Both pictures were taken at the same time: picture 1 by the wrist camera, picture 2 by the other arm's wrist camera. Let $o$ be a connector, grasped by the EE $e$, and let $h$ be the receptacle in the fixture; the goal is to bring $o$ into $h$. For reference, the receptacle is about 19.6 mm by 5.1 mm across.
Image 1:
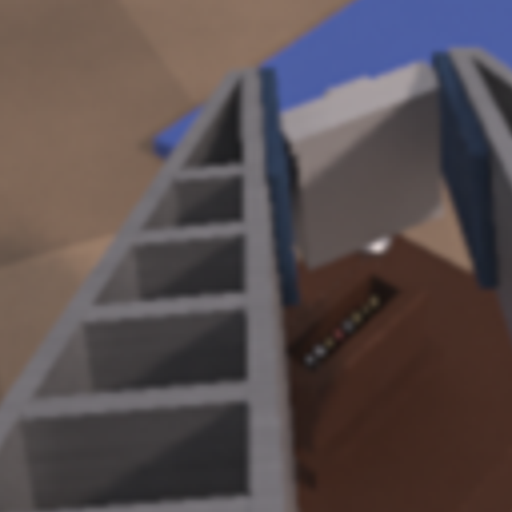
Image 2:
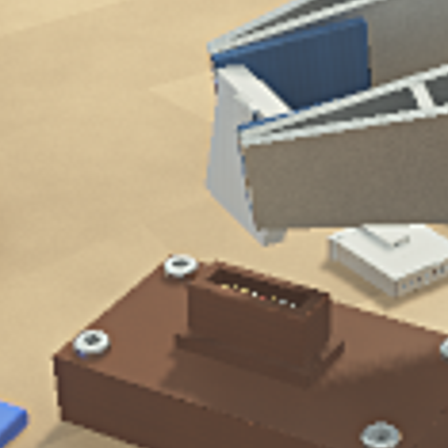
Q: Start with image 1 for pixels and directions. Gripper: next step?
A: Swing the connector's back end 5.4° to the right and 8.6° further from the camera, pivoting on its bottom. Roll it 25.9° anticlockwise, as seen from its back end. Move the connector 3 mm to the left and 2 mm nearer to the camera. Then push it straight in.
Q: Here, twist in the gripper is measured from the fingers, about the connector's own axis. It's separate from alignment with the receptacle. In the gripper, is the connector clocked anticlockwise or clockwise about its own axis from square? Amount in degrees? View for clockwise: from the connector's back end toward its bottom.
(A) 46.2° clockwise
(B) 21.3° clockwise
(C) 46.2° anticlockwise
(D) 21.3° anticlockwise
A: D
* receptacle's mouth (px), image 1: (343, 320)
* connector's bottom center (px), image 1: (368, 231)
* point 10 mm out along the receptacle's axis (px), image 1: (347, 259)
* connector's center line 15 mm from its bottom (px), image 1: (362, 145)
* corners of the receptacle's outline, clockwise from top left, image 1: (280, 352), (371, 273), (402, 291), (312, 372)
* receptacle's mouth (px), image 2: (258, 287)
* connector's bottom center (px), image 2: (243, 215)
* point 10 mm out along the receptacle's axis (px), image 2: (257, 237)
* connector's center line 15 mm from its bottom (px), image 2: (256, 138)
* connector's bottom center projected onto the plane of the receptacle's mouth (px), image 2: (245, 281)
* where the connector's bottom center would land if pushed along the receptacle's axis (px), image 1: (363, 310)
